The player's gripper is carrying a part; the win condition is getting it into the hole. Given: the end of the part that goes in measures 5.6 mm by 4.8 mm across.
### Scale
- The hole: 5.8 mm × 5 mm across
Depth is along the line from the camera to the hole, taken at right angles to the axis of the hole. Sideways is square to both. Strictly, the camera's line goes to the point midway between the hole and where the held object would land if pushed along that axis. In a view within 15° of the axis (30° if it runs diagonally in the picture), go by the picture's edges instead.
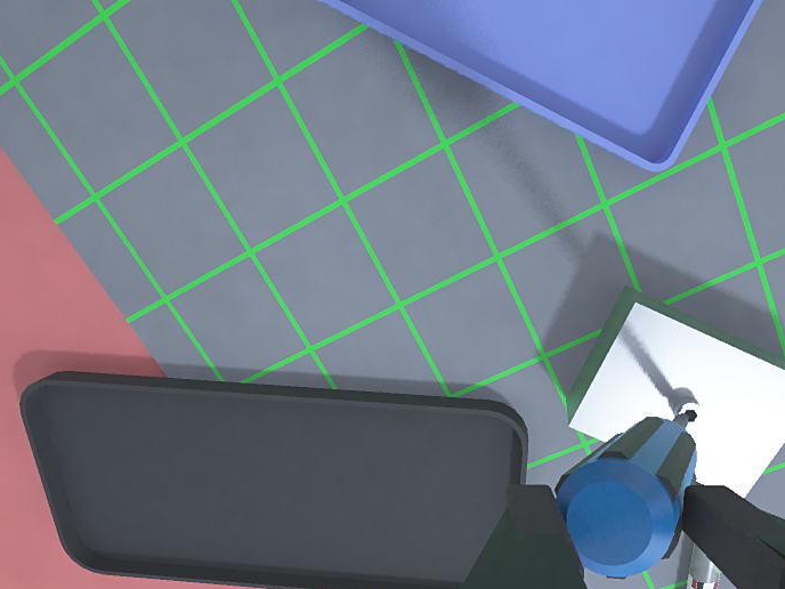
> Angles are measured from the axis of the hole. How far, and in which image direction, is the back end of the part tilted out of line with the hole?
6° to the left

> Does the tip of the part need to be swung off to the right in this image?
No.

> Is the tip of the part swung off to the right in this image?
Yes.

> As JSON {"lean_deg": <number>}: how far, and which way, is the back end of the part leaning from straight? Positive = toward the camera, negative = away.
{"lean_deg": 23}

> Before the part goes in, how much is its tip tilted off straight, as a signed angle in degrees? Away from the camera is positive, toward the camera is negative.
+23°

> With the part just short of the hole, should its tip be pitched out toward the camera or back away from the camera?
Out toward the camera

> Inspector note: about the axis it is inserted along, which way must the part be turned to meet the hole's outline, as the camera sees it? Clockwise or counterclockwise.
clockwise

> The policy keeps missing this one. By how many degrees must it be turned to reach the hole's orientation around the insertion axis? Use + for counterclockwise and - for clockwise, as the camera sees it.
-23°

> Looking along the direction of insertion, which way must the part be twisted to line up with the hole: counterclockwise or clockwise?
clockwise

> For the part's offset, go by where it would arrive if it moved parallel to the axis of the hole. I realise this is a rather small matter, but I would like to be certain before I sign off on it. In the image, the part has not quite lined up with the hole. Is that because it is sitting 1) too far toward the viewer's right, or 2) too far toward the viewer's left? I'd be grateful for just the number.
2
